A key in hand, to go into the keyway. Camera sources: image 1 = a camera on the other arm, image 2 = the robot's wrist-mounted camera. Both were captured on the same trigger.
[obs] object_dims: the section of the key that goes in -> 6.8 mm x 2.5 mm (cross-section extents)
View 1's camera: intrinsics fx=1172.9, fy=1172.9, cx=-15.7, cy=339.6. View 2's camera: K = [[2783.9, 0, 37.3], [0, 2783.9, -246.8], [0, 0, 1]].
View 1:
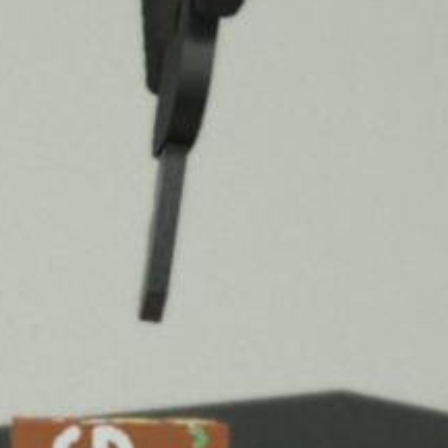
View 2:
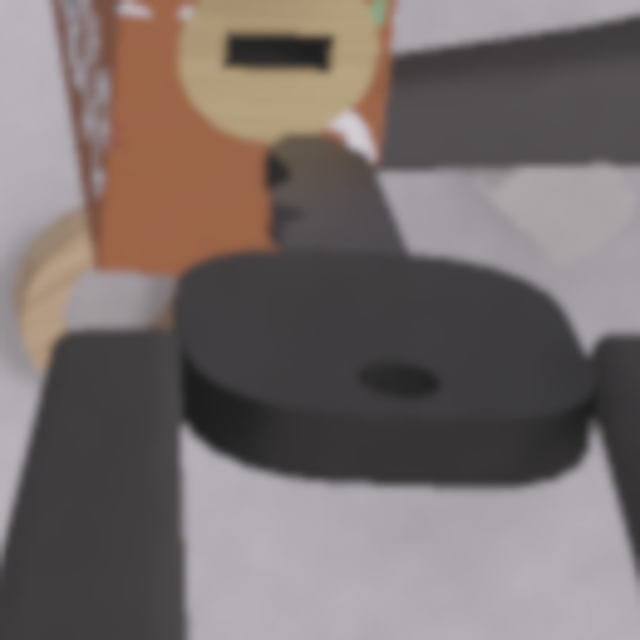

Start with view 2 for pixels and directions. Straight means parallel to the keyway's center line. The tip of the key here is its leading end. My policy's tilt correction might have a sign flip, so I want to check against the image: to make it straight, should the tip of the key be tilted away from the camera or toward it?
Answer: The tip should be tilted toward the camera.
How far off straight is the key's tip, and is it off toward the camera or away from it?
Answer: 8°, away from the camera
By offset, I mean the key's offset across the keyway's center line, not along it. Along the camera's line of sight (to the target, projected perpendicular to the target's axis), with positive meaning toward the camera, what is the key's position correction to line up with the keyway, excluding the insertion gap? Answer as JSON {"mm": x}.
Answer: {"mm": 1}
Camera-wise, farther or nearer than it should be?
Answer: Farther
